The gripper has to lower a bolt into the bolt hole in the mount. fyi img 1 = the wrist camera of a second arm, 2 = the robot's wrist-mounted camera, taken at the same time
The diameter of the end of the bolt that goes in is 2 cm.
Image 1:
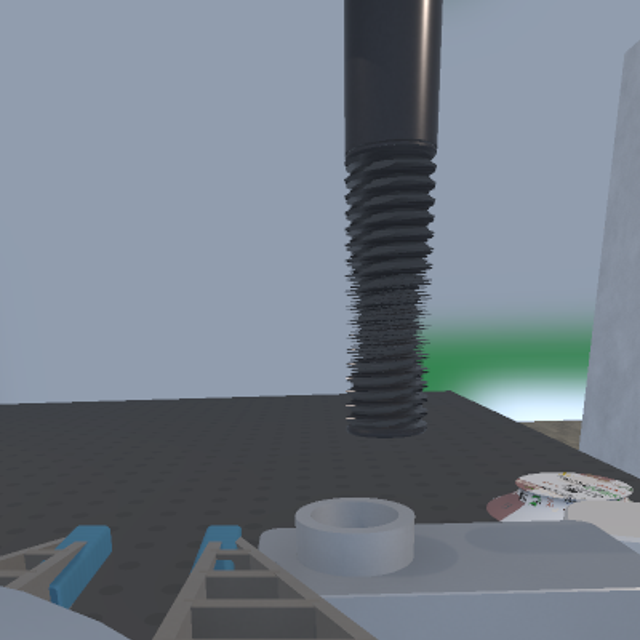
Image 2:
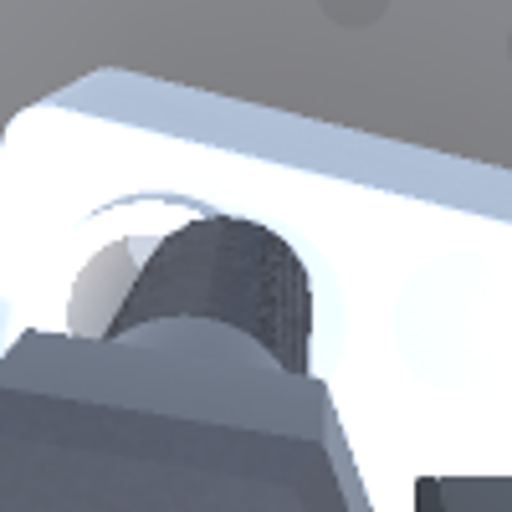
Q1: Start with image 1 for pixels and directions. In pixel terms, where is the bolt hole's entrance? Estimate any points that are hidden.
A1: (354, 513)

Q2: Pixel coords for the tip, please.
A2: (385, 431)

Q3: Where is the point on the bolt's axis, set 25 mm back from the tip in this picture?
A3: (387, 323)

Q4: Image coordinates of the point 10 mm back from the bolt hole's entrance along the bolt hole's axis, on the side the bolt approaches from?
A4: (354, 473)

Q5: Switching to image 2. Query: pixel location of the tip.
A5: (225, 299)

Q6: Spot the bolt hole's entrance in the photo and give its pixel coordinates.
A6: (151, 316)

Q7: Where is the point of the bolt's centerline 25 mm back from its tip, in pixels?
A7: (211, 345)

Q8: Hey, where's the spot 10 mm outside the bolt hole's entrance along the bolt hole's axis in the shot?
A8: (143, 333)

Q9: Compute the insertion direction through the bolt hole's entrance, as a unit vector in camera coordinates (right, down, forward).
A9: [-0.01, -0.19, 0.98]

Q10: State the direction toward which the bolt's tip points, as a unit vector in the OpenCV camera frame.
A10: [-0.01, -0.19, 0.98]

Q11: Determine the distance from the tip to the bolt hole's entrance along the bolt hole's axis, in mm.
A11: 18.2

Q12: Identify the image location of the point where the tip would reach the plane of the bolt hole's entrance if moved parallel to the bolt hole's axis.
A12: (233, 271)

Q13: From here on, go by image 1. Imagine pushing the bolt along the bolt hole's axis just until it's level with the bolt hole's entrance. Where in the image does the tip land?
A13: (384, 503)

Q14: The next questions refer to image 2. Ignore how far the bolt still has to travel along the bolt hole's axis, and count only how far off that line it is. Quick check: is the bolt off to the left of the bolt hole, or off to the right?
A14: It's off to the right.

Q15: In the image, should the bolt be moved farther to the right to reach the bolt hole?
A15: No

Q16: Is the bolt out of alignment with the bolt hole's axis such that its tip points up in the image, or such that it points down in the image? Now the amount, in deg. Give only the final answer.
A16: 0 degrees

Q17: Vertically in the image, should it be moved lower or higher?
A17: Lower

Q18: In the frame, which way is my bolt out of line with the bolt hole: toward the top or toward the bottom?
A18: top
